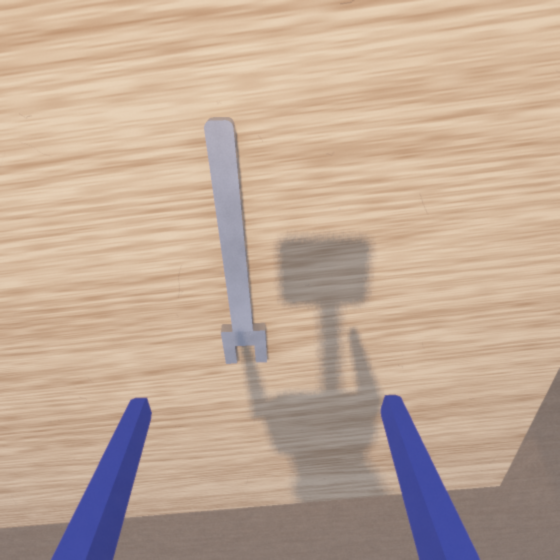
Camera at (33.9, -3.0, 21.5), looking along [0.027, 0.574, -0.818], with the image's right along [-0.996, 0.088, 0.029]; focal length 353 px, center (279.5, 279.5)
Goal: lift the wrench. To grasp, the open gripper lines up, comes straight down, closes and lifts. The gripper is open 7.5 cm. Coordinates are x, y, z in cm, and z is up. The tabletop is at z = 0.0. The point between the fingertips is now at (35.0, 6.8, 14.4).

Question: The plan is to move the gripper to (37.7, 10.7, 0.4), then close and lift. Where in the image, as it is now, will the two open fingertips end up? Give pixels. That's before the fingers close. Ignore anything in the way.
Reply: (183, 271) and (288, 271)

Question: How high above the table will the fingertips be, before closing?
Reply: 0.4 cm

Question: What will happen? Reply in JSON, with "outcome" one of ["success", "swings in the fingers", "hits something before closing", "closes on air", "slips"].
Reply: {"outcome": "success"}
